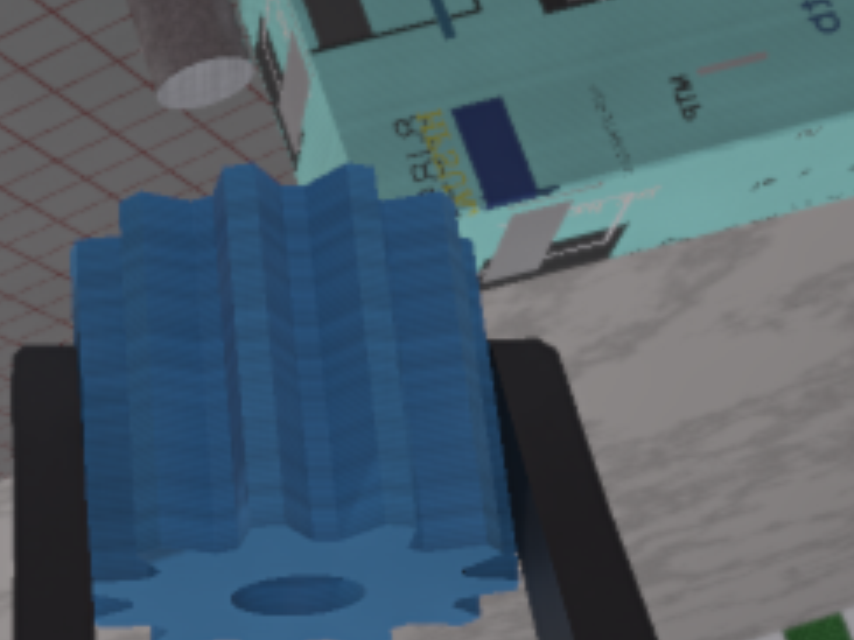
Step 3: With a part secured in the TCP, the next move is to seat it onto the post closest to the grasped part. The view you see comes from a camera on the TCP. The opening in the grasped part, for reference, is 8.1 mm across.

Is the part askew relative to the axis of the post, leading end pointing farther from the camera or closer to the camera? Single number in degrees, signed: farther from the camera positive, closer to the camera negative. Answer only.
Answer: 7
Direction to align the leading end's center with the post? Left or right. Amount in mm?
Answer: left, 0.3 mm
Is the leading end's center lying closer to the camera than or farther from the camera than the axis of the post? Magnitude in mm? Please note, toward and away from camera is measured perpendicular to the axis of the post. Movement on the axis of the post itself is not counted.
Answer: closer, 0.2 mm
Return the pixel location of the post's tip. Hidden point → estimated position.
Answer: (205, 83)
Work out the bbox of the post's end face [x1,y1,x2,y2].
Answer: [157, 57, 253, 109]
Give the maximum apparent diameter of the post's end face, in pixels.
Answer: 101 px
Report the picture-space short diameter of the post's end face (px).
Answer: 43 px
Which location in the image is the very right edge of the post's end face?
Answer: (253, 67)
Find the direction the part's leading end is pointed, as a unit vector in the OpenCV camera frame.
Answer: [-0.01, -0.89, 0.46]
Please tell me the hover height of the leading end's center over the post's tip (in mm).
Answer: 13.4 mm
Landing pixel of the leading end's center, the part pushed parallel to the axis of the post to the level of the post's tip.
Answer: (209, 81)
